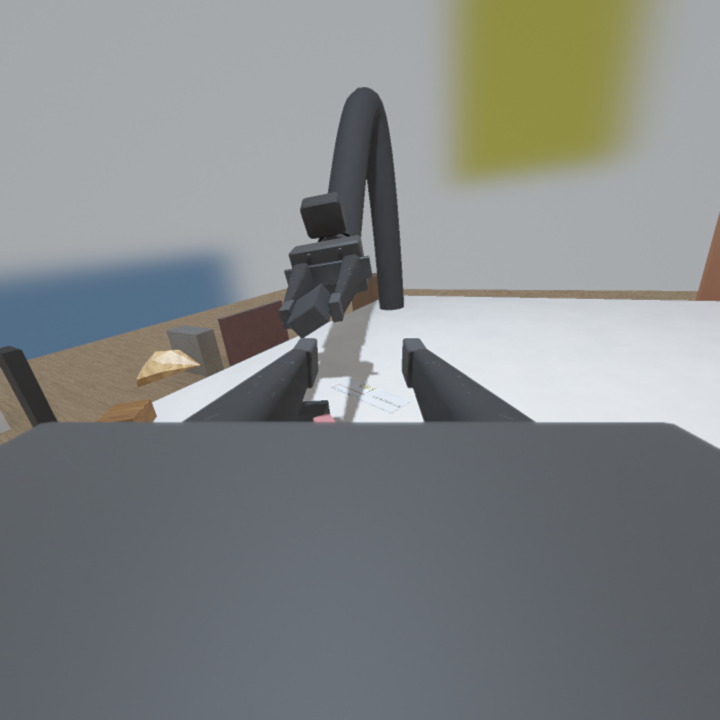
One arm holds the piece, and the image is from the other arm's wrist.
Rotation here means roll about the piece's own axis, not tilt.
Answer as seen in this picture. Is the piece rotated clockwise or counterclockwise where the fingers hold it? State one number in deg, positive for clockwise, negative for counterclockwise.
-25

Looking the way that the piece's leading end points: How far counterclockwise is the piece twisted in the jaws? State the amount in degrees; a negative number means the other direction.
-25

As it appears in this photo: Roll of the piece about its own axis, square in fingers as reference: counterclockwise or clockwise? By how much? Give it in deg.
25 degrees counterclockwise

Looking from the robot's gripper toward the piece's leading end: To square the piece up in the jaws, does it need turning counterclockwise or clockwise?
counterclockwise
